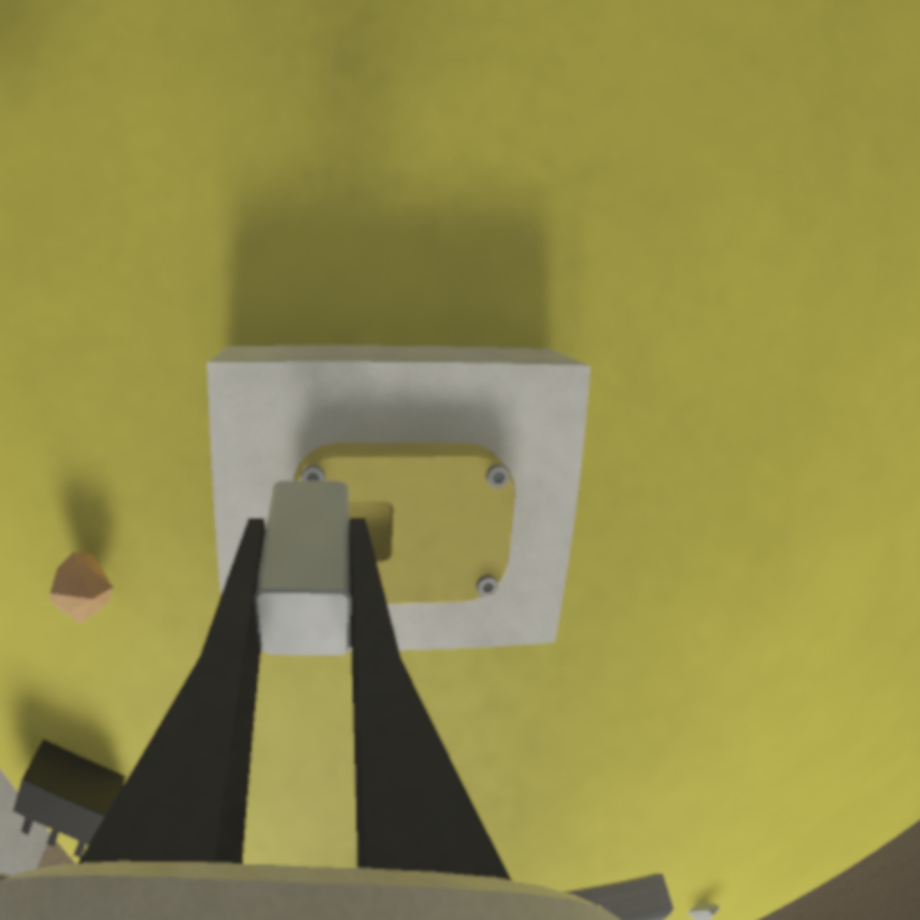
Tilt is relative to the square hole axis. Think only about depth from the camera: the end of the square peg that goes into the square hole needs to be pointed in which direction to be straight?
Away from the camera
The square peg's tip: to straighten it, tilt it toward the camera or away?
Away, by 12.5°.
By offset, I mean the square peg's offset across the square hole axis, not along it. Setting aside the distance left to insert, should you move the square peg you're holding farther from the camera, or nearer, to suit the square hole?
Farther
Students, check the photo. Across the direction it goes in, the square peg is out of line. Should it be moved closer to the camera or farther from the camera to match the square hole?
Farther
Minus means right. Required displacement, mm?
-11 mm
